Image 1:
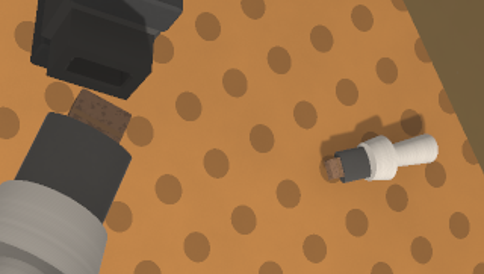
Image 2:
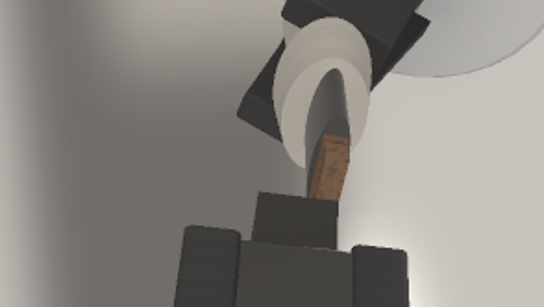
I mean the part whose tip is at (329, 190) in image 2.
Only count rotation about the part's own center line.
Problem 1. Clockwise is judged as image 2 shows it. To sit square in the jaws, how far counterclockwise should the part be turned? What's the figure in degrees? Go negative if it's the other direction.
-8.8

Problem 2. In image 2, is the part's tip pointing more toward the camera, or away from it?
Toward

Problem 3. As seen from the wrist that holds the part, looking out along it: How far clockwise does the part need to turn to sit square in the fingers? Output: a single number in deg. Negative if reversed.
-8.8

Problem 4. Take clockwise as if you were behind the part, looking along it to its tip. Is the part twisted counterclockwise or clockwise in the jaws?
Clockwise

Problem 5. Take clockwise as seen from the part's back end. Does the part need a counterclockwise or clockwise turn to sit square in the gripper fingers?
Counterclockwise
